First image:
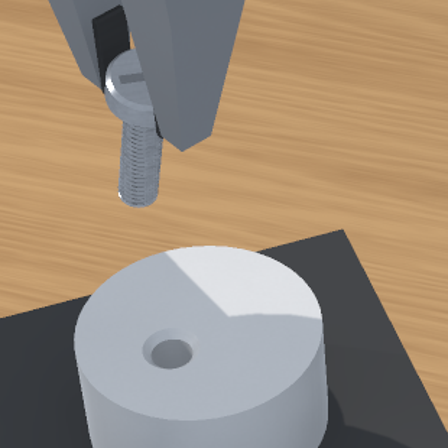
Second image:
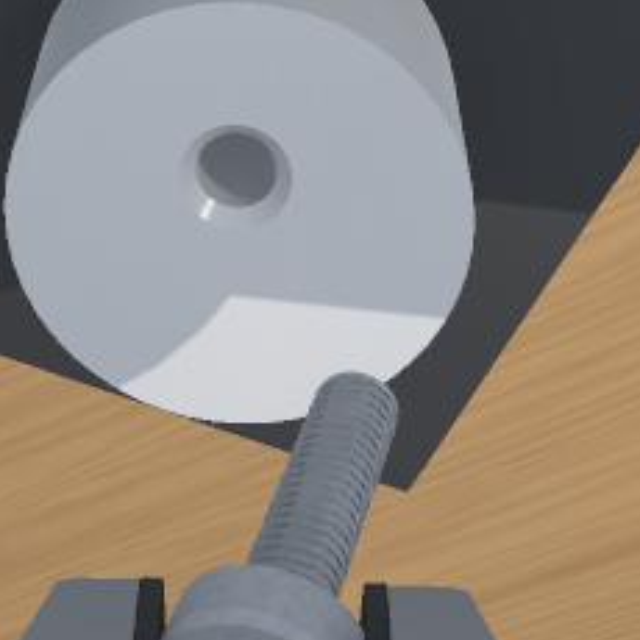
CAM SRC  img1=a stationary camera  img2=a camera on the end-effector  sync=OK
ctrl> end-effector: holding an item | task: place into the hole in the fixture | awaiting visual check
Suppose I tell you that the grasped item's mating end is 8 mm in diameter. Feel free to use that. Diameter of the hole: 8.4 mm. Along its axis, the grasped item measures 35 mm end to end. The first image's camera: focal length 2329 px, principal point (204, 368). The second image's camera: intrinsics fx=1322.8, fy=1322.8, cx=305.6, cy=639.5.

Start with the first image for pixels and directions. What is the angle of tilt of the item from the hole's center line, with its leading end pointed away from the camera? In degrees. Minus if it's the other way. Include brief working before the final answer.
Leading end at (137, 192)
30 mm back along its center line: (146, 92)
If it were straight, that would be at (120, 69)
The difference has a component of 21.8 px toward the camera
At about 3.36 px/mm, that's 21.8 / 3.36 = 6.5 mm
Its rear end leans asin(6.5 / 30) = 13° that way, so its leading end points away from the camera
Answer: +13

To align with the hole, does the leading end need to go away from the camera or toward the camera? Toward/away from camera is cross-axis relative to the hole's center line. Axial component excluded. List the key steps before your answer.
The first image: leading end at (137, 192), hole at (171, 348)
The second image: leading end at (357, 405), hole at (236, 178)
Let g be the gap along the axis, d the offset away from the first image's camera, and s the offset to the right in the first image
s ≈ -2.3 mm
In the first image it looks 30.7 mm out along the axis: 0.72 g + 0.7 d = 30.7
In the second image it looks 12.2 mm across the axis (right is positive): 0.88 d - 0.48 s = 12.2
Solving: g = 30.4 mm, d = 12.6 mm
Answer: toward

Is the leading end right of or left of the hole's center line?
left

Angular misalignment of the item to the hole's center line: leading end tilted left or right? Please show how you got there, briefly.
Leading end at (137, 192)
30 mm back along its center line: (146, 92)
If it were straight, that would be at (120, 69)
The difference has a component of 22.4 px right
At about 5.45 px/mm, that's 22.4 / 5.45 = 4.1 mm
Its rear end leans asin(4.1 / 30) = 8° that way, so its leading end points left
Answer: left
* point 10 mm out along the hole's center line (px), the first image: (166, 312)
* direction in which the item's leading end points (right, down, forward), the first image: [-0.08, 0.55, 0.83]
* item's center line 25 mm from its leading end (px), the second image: (285, 598)
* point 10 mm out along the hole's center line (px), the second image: (232, 231)
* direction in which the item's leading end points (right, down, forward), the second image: [0.25, -0.72, 0.65]
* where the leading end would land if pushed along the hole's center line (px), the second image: (348, 223)
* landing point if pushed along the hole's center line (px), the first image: (153, 306)

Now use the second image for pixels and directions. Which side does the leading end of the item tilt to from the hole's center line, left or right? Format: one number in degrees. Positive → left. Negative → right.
-15

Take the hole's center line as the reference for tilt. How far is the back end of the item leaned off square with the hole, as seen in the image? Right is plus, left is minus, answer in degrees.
-15°
